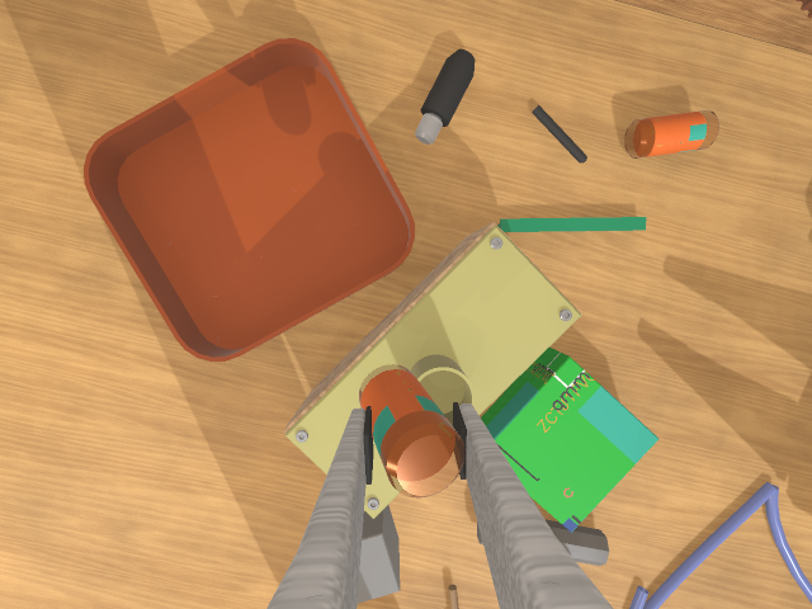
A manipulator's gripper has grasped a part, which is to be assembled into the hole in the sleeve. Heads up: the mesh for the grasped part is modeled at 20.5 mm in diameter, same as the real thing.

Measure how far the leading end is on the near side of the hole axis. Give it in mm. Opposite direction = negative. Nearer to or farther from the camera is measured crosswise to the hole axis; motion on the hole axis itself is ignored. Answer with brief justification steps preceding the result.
Leading end at [387, 390], hole at [442, 399]
Gap along the axis ≈ 11.6 mm
Pushed straight in, it lands at [388, 382]
Its miss has a component of 27.8 px to the near side
Scale that way ≈ 2.68 px/mm
Offset = 27.8 / 2.68 = 10.4 mm
Answer: +10.4
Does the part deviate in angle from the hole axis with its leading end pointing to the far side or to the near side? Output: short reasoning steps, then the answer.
Leading end at [387, 390]
30 mm back along its center line: [413, 437]
If it were straight, that would be at [386, 421]
The difference has a component of 22.8 px to the far side
At about 3.61 px/mm, that's 22.8 / 3.61 = 6.3 mm
Its back end leans asin(6.3 / 30) = 12° that way, so its leading end points to the near side
Answer: near side
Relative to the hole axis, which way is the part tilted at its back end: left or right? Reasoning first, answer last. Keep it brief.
Leading end at [387, 390]
30 mm back along its center line: [413, 437]
If it were straight, that would be at [386, 421]
The difference has a component of 23.0 px right
At about 3.7 px/mm, that's 23.0 / 3.7 = 6.2 mm
Its back end leans asin(6.2 / 30) = 12° that way, so its leading end points left
Answer: right
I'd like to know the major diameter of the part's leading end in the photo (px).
49 px
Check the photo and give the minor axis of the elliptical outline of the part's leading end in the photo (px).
43 px
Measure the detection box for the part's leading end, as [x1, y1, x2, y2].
[363, 367, 411, 413]
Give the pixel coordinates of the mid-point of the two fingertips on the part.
[412, 427]
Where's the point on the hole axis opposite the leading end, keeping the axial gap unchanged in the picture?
[446, 409]
